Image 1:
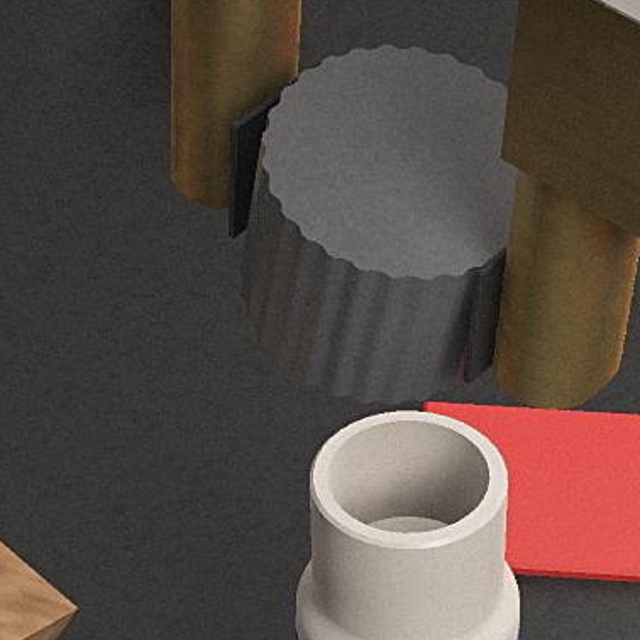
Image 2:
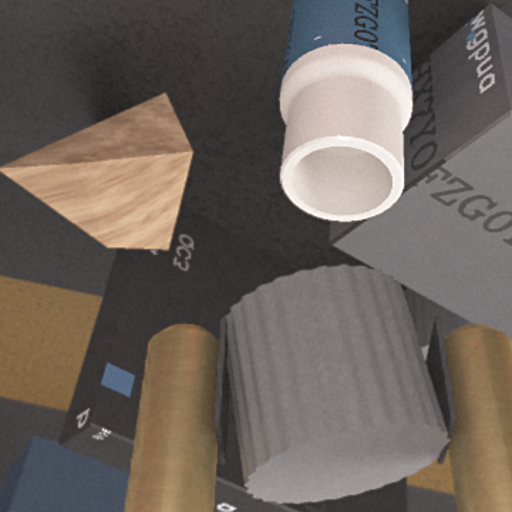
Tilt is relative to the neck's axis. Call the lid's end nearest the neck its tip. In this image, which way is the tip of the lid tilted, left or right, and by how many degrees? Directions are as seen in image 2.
Left, 16 degrees
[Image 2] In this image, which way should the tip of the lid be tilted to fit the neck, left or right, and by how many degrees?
Right, 16 degrees
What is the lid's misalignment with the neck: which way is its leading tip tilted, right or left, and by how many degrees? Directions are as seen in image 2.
Left, 16 degrees
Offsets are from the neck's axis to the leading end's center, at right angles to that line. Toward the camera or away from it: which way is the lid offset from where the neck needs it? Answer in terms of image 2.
Away
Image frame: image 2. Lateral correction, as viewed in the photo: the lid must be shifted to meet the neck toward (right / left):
Right
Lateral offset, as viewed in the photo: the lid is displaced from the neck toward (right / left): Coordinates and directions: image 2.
Left
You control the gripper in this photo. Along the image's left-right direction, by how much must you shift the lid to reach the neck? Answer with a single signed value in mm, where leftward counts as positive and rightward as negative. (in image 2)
-3 mm
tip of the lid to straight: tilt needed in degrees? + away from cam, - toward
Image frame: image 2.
+7°
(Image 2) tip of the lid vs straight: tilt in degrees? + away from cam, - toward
-7°
